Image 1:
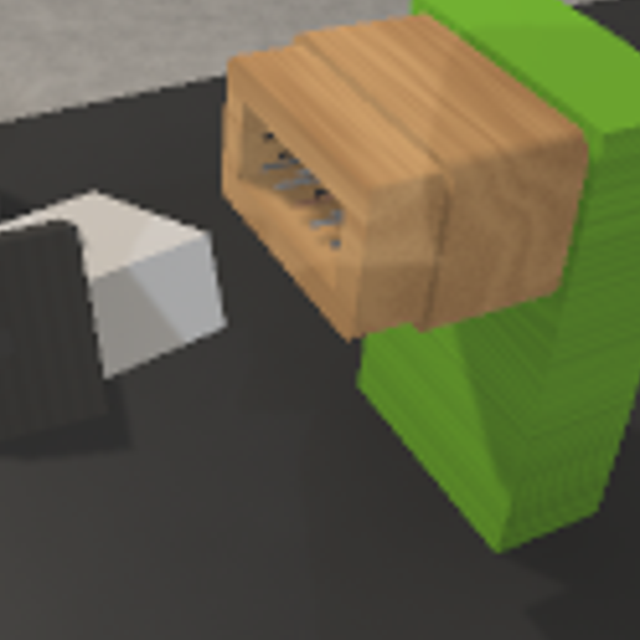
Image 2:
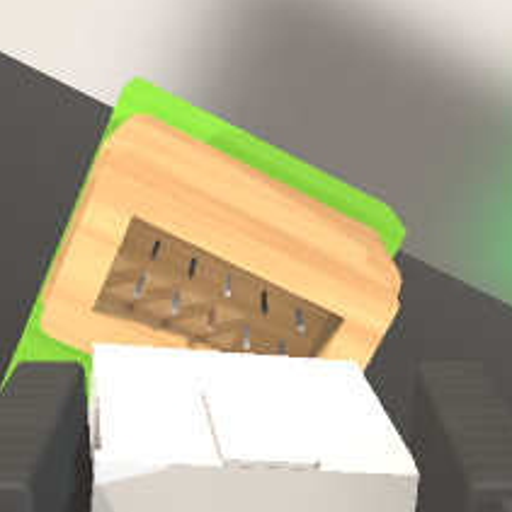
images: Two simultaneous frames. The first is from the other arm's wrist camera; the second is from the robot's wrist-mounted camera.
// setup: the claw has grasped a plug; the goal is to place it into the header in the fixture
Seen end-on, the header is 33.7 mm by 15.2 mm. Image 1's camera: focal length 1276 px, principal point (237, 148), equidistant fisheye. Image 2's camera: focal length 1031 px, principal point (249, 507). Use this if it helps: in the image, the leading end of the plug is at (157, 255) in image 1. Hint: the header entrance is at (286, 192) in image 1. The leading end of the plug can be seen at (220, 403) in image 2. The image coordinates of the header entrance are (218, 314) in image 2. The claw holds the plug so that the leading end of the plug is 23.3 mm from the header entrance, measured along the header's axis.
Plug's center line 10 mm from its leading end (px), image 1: (100, 276)
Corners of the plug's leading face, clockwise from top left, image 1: (95, 191), (210, 233), (226, 326), (112, 273)
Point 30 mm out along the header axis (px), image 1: (108, 230)
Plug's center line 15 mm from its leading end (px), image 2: (237, 461)
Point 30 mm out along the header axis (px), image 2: (212, 383)
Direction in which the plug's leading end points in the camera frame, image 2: [-0.16, -0.53, 0.83]
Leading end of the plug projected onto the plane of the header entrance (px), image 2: (223, 348)
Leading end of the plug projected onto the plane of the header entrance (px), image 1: (293, 223)
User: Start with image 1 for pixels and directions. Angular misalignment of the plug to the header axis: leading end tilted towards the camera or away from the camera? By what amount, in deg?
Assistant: 8° away
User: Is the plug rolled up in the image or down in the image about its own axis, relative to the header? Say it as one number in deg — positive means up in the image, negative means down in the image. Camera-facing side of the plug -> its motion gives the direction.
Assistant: 18
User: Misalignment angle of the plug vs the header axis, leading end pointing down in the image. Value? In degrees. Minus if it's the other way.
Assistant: -8
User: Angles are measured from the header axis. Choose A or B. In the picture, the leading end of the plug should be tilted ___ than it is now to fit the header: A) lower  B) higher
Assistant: A
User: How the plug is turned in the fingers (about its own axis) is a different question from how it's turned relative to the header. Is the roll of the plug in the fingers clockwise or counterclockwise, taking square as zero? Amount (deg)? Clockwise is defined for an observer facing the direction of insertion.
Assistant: 8° clockwise
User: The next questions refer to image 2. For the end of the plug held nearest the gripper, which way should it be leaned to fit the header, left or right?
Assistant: left
